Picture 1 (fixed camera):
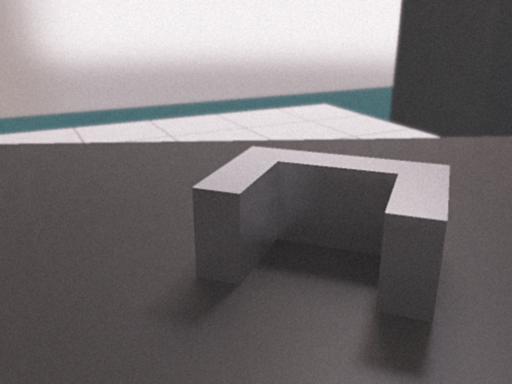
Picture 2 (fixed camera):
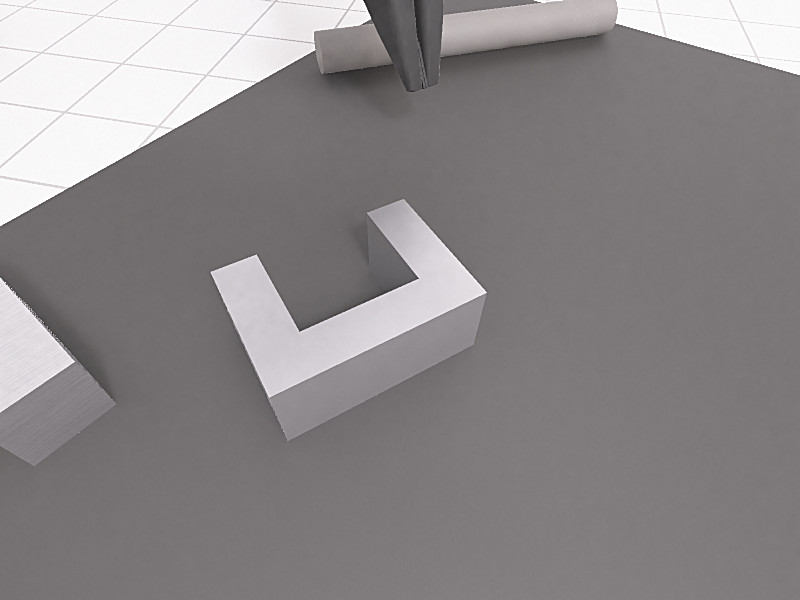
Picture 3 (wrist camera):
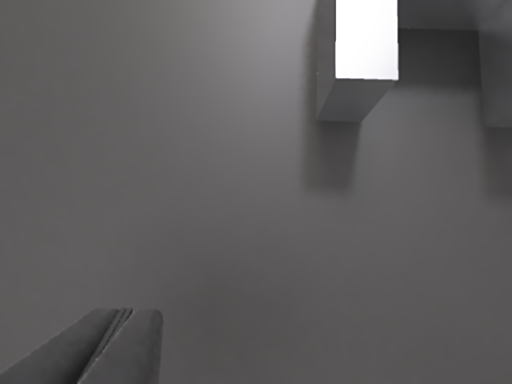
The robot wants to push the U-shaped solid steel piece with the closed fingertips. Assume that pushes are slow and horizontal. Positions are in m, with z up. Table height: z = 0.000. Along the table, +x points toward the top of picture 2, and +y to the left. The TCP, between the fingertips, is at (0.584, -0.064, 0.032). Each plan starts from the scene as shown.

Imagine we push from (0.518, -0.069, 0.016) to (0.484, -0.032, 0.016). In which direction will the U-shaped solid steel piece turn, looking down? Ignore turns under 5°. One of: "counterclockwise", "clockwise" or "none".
counterclockwise

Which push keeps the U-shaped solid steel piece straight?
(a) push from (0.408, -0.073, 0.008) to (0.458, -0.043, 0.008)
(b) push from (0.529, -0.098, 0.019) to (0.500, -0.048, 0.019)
(a)

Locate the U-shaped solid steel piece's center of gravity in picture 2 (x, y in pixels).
(357, 321)

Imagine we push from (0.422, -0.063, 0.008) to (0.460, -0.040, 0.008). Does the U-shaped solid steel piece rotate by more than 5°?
No.

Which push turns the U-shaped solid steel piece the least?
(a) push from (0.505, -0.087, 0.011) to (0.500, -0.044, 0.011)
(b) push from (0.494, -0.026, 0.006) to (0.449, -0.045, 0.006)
(b)

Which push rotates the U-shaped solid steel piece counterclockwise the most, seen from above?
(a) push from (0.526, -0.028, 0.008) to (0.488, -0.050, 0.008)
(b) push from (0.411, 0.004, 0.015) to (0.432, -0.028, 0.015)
(b)

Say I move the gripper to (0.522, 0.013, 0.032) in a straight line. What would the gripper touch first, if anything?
Nothing
